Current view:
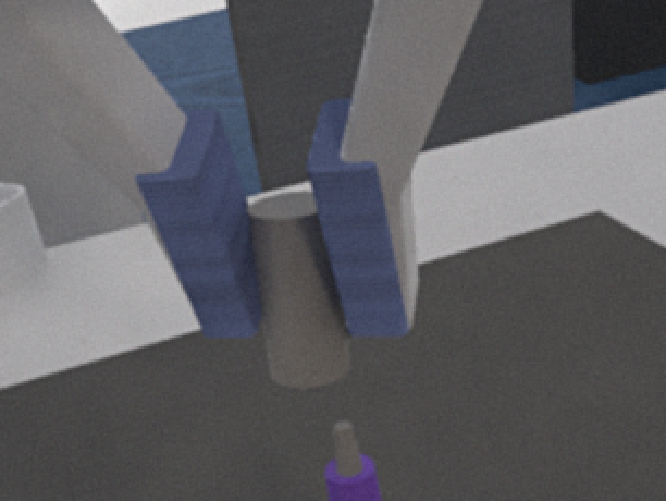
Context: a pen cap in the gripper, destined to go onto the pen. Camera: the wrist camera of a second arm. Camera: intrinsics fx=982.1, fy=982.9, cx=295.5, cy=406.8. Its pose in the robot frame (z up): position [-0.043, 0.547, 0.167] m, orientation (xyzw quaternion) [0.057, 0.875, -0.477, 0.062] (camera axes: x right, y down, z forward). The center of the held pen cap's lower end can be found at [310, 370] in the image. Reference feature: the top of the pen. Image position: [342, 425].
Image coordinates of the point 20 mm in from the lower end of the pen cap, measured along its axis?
[297, 266]
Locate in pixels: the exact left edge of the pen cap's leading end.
[270, 375]
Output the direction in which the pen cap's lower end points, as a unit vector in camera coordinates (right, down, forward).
[0.11, 0.87, 0.48]
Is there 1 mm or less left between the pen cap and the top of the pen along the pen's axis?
no
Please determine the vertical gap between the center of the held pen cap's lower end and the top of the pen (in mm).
12
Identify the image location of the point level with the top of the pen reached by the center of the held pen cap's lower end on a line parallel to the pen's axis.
[320, 423]
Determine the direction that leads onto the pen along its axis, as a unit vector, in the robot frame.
[0.00, 0.00, -1.00]
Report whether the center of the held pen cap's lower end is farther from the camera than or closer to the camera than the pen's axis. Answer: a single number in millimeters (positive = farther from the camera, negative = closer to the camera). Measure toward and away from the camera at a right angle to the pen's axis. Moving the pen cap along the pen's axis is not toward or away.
+2
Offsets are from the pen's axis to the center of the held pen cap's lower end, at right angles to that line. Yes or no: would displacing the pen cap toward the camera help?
Yes
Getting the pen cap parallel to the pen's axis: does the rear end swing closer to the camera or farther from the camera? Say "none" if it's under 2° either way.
closer
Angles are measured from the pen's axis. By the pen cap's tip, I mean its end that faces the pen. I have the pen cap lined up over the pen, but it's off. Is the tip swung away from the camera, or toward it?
Toward the camera.
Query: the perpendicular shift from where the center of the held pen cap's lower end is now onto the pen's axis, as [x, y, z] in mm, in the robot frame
[-4.1, 1.8, 0.0]
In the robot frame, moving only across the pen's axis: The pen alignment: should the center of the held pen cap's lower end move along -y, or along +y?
+y
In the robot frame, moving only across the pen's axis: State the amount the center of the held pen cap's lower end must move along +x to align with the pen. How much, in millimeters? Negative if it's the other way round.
-4
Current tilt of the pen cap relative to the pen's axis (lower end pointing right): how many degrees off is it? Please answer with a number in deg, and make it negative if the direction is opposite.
-3.1
